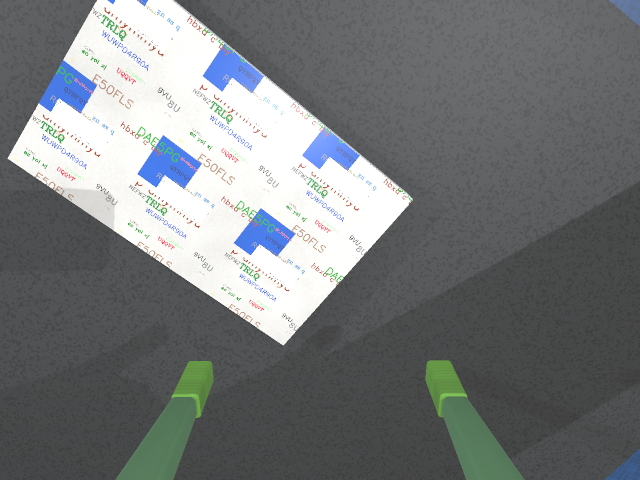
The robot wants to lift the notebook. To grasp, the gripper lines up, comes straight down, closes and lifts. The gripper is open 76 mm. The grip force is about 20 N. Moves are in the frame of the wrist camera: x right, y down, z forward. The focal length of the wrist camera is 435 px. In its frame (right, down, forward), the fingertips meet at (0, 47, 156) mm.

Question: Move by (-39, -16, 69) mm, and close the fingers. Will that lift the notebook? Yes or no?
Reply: No

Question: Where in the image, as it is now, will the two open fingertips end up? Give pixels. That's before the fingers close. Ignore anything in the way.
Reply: (170, 298) and (317, 298)

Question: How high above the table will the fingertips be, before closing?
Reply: 4 mm

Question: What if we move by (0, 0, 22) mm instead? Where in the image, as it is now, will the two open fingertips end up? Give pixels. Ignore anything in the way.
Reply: (226, 354) and (412, 354)

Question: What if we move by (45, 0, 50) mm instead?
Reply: (334, 338) and (495, 338)

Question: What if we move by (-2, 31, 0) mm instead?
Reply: (207, 458) and (419, 457)

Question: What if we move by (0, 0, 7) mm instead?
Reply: (218, 365) and (420, 364)

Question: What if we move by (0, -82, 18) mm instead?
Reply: (224, 153) and (414, 152)

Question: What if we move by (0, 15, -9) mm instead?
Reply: (206, 422) and (431, 422)
